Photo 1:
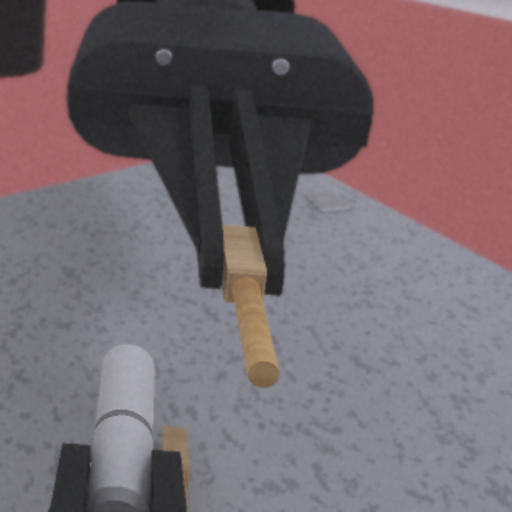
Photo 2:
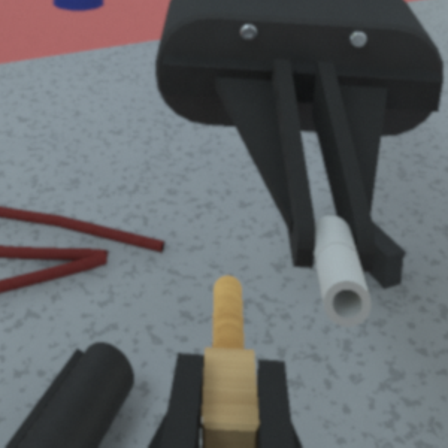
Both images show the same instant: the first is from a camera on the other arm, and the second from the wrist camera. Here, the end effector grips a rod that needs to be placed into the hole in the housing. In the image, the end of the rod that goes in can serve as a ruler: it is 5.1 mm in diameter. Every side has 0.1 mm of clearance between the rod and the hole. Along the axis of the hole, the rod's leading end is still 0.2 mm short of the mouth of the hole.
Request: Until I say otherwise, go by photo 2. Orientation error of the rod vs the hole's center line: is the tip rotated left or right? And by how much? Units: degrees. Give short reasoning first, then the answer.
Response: Tip at (227, 289)
30 mm back along its center line: (229, 429)
If it were straight, that would be at (220, 428)
The difference has a component of 8.4 px right
At about 7.38 px/mm, that's 8.4 / 7.38 = 1.1 mm
Its tail end leans asin(1.1 / 30) = 2° that way, so its tip points left
=> 2 degrees left

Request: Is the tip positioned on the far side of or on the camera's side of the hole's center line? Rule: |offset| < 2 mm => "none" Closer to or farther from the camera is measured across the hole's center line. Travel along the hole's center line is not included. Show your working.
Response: Photo 2: tip at (227, 289), hole at (347, 303)
Photo 1: tip at (263, 374), hole at (128, 366)
Let g be the gap along the axis, d the offset away from photo 2's camera, and s the offset to the right in photo 2
s ≈ -21.2 mm
In photo 2 it looks -5.6 mm out along the axis: 0.56 g + 0.82 d + 0.11 s = -5.6
In photo 1 it looks 1.2 mm out along the axis: 0.7 g - 0.71 d + 0.09 s = 1.2
Solving: g = 0.2 mm, d = -4.1 mm
=> Camera's side

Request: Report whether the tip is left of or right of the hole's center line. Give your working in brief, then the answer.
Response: Tip at (227, 289), hole at (347, 303)
Gap along the axis ≈ 0.2 mm
Pushed straight in, it lands at (227, 288)
Its miss has a component of 117.6 px left
Scale that way ≈ 5.53 px/mm
Offset = 117.6 / 5.53 = 21.3 mm
=> Left

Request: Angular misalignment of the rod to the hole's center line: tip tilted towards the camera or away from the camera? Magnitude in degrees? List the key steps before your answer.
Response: Tip at (227, 289)
30 mm back along its center line: (229, 429)
If it were straight, that would be at (220, 428)
The difference has a component of 1.1 px away from the camera
At about 7.23 px/mm, that's 1.1 / 7.23 = 0.2 mm
Its tail end leans asin(0.2 / 30) = 0° that way
=> 0 degrees

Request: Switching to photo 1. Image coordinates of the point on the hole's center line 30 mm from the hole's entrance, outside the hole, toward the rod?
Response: (137, 247)

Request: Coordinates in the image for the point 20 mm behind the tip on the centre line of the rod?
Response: (245, 286)

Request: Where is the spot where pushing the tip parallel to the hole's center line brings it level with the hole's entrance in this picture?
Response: (263, 375)

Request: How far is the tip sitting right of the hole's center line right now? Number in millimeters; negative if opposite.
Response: +21.6

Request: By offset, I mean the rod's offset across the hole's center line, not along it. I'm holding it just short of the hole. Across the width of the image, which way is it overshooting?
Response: To the right.
